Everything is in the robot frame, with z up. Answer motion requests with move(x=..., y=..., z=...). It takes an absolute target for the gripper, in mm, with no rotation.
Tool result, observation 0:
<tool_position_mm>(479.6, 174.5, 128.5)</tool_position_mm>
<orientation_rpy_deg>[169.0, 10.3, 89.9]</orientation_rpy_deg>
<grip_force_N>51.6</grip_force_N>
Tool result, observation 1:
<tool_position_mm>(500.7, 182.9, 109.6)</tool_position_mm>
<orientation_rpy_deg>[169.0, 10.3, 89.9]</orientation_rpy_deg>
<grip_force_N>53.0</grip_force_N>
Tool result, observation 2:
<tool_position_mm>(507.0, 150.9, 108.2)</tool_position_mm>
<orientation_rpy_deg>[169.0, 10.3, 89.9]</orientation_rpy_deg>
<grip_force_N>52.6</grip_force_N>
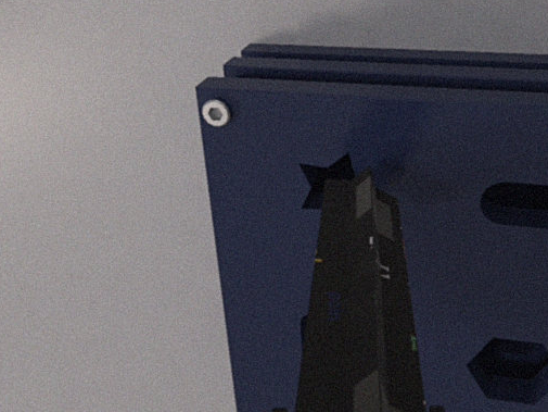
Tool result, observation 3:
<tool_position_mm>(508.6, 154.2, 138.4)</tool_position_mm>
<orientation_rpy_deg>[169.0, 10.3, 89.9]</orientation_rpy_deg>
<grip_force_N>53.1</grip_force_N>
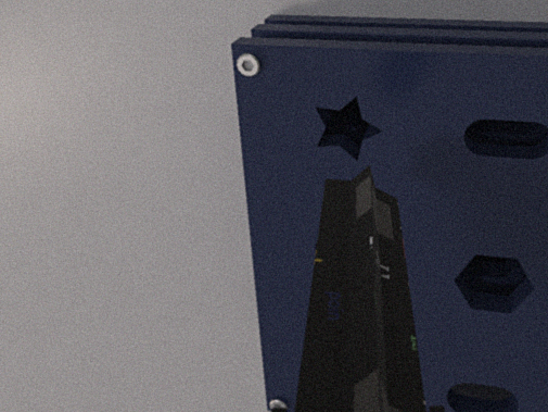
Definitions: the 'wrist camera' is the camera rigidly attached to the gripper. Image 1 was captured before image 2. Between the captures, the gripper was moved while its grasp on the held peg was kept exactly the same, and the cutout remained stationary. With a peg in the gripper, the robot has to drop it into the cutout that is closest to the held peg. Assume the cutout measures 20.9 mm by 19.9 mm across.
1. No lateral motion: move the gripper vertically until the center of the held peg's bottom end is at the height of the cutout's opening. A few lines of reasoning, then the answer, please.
Now at (508.6, 154.2, 138.4)
Move by (0.0, 0.0, -37.3)
x: 508.6 + 0.0 = 508.6
y: 154.2 + 0.0 = 154.2
z: 138.4 - 37.3 = 101.1
So: move(x=508.6, y=154.2, z=101.1)
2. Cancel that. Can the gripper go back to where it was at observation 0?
move(x=479.6, y=174.5, z=128.5)
